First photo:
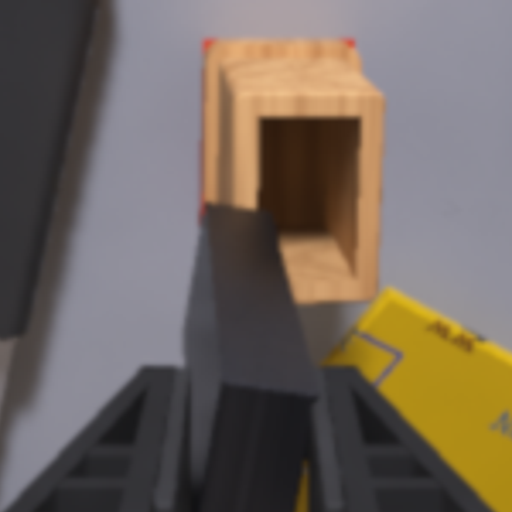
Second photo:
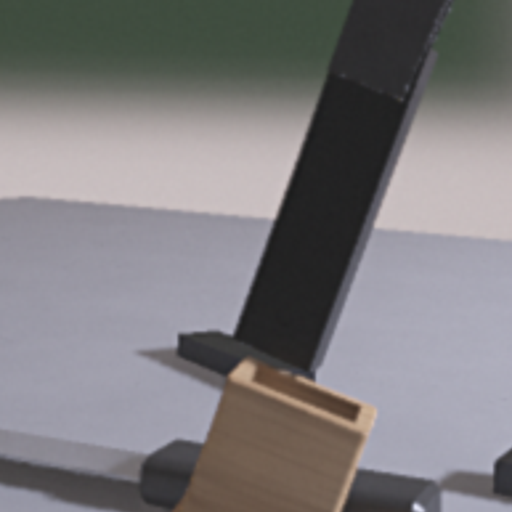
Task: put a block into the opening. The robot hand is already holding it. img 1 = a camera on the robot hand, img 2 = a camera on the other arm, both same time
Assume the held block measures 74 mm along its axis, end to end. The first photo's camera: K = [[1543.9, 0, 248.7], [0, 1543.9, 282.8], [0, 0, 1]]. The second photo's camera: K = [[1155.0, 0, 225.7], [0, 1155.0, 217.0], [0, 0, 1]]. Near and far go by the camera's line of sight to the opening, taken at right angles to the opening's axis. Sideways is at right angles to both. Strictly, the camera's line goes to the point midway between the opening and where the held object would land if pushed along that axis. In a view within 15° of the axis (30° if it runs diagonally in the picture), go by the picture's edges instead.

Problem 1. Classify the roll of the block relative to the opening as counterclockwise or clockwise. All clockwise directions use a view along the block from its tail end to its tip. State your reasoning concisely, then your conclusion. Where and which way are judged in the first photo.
Across its tip, its midline runs from (193, 265) to (259, 275)
Matched to the opening, that would run from (193, 270) to (259, 270)
So it's rolled about 9° clockwise
=> Clockwise

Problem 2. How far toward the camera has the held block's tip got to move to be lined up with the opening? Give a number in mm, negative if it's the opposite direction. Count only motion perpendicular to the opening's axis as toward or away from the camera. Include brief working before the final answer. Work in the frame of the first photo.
The first photo: tip at (226, 270), opening at (308, 200)
The second photo: tip at (276, 353), opening at (304, 392)
Let g be the gap along the axis, d the offset away from the first photo's camera, and s the offset to the right in the first photo
s ≈ -14.4 mm
In the first photo it looks 3.4 mm out along the axis: 0.26 g + 0.96 d + 0.12 s = 3.4
In the second photo it looks 5.8 mm out along the axis: 0.96 g - 0.09 d - 0.26 s = 5.8
Solving: g = 2.6 mm, d = 4.6 mm
=> 4.6

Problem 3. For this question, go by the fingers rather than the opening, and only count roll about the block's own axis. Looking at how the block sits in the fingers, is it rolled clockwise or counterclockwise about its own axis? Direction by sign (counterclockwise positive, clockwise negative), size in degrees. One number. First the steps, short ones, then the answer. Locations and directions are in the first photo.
Across its tip, its midline runs from (193, 265) to (259, 275)
Square in the fingers, that would run from (193, 271) to (259, 270)
So it's rolled about 10° clockwise
=> -10

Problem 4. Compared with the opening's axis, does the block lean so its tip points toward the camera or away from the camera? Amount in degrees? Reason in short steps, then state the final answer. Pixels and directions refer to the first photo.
Tip at (226, 270)
50 mm back along its center line: (242, 392)
If it were straight, that would be at (258, 393)
The difference has a component of 5.9 px toward the camera
At about 8.43 px/mm, that's 5.9 / 8.43 = 0.7 mm
Its tail end leans asin(0.7 / 50) = 1° that way, so its tip points away from the camera
=> 1° away

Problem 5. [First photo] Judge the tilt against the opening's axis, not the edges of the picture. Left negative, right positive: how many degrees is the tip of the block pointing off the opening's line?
2°
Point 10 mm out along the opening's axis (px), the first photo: (317, 216)
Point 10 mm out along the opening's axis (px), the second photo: (320, 349)
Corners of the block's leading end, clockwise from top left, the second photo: (231, 338), (245, 334), (320, 368), (309, 373)
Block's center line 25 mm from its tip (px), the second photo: (314, 248)
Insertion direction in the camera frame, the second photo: [-0.32, 0.93, 0.16]
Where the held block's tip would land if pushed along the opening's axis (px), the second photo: (272, 363)
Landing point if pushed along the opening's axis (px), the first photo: (225, 265)

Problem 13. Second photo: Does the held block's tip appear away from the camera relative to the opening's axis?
Yes

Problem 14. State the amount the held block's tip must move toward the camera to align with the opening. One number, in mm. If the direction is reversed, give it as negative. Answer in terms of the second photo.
12.4
